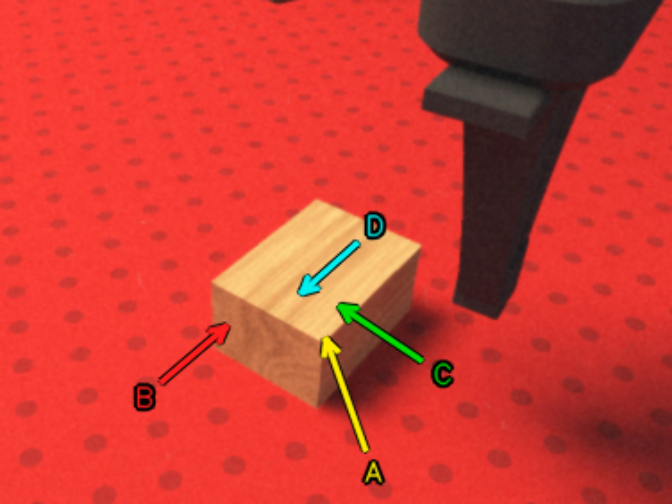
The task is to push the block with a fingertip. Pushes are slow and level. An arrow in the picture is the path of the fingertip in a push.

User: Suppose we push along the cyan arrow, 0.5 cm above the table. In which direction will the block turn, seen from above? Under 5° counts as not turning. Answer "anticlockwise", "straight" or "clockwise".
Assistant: anticlockwise
